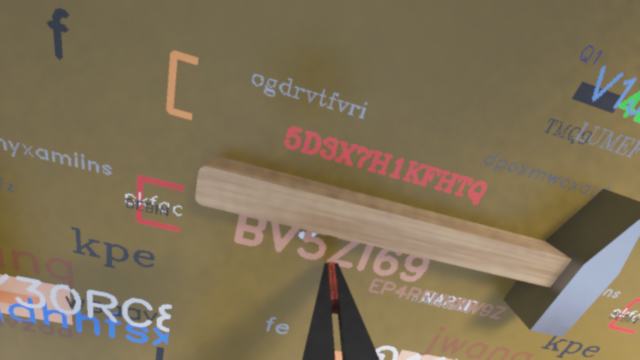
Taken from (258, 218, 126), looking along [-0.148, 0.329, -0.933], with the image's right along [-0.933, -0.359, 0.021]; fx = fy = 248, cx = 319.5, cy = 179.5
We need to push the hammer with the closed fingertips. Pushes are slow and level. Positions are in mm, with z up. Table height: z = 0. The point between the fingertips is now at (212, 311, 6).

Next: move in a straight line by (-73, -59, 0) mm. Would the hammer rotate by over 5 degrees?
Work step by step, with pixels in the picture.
The push goes from (330, 268) to (489, 225).
In the picture, it goes mostly right.
The center of mass is at (543, 268). Projected to the push's height, it's at (536, 262).
The push's line passes above the center of mass.
Pushing right, above the center of mass, turns it clockwise.
Answer: Yes

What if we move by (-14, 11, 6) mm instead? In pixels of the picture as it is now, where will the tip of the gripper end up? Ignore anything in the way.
(346, 296)
